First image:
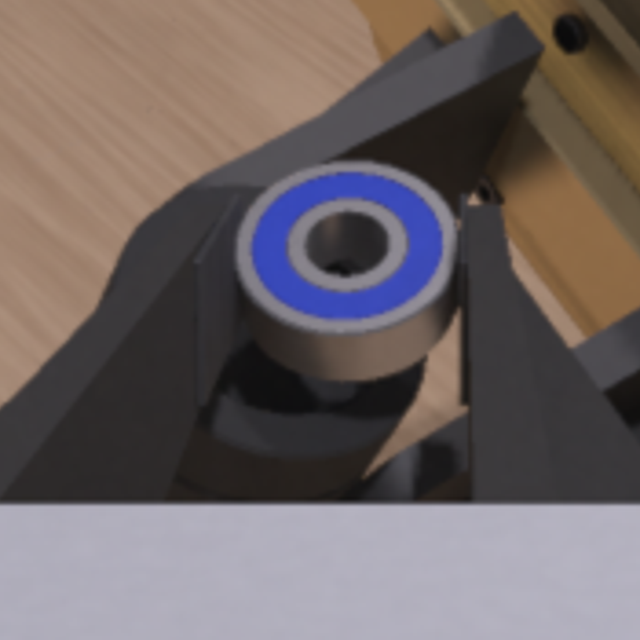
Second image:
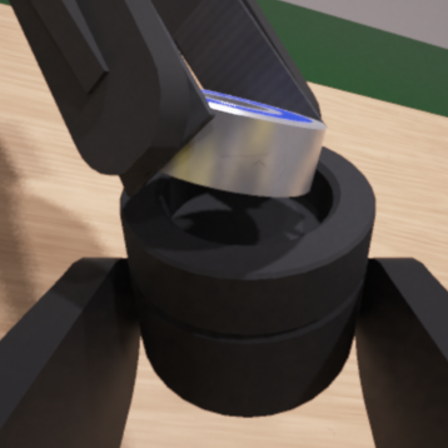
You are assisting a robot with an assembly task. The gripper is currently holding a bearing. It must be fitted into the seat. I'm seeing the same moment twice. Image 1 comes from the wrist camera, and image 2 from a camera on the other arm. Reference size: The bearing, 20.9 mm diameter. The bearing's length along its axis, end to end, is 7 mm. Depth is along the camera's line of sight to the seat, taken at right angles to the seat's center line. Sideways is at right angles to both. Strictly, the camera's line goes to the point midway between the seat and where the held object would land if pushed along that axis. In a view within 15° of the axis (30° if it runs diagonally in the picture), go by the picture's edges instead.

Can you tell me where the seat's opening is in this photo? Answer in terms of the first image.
(276, 312)
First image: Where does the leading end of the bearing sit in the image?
(350, 290)
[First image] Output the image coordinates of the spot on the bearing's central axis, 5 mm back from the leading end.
(348, 257)
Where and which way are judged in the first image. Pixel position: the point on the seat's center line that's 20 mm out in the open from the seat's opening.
(348, 185)
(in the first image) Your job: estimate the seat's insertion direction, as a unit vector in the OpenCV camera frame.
[-0.39, 0.64, 0.67]
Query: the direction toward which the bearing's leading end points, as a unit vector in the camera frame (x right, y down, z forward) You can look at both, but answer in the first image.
[0.00, 0.69, 0.72]
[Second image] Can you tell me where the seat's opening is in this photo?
(247, 184)
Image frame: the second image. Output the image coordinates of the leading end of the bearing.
(218, 162)
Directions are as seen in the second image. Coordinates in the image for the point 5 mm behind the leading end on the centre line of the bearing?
(229, 119)
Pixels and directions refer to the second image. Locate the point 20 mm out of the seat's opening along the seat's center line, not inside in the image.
(247, 23)
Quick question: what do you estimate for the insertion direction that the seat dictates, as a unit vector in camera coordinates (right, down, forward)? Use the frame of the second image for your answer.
[0.00, 0.89, 0.46]
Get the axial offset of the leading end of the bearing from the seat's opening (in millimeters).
5.7
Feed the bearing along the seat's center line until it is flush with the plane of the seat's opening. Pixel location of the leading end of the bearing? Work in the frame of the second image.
(220, 204)
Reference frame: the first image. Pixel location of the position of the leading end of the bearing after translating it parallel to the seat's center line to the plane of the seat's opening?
(330, 324)
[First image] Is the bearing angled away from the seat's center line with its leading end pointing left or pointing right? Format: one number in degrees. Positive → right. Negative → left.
21
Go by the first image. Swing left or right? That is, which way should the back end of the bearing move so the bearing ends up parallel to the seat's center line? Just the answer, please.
right
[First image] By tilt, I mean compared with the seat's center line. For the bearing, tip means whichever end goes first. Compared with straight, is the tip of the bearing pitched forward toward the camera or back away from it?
The tip is pitched back away from the camera.
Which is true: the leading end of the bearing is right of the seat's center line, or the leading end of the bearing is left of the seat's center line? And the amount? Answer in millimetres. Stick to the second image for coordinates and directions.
3.4 mm left
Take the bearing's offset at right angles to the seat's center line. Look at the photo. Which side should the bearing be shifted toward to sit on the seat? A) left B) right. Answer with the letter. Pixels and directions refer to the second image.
B
